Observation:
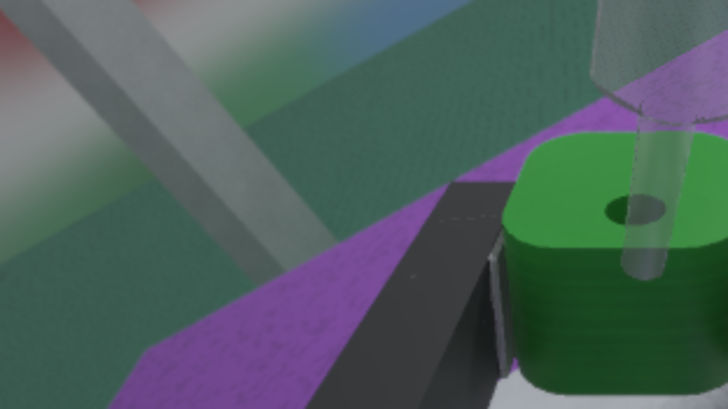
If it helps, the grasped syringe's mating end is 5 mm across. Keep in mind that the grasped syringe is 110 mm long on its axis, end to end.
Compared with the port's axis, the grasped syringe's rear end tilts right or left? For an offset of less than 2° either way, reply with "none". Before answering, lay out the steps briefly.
Tip at (642, 265)
20 mm back along its center line: (674, 78)
If it were straight, that would be at (635, 64)
The difference has a component of 37.7 px right
At about 11.92 px/mm, that's 37.7 / 11.92 = 3.2 mm
Its rear end leans asin(3.2 / 20) = 9° that way, so its tip points left
Answer: right

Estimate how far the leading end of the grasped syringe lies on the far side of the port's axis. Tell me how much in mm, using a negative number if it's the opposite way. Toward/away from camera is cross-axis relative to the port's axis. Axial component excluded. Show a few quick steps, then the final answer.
Tip at (642, 265), port at (635, 209)
Gap along the axis ≈ 0.6 mm
Pushed straight in, it lands at (643, 270)
Its miss has a component of 60.8 px closer to the camera
Scale that way ≈ 5.44 px/mm
Offset = 60.8 / 5.44 = 11.2 mm
Answer: -11.2

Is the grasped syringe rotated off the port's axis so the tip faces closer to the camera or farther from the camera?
farther

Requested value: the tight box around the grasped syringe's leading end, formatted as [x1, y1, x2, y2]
[621, 251, 663, 279]
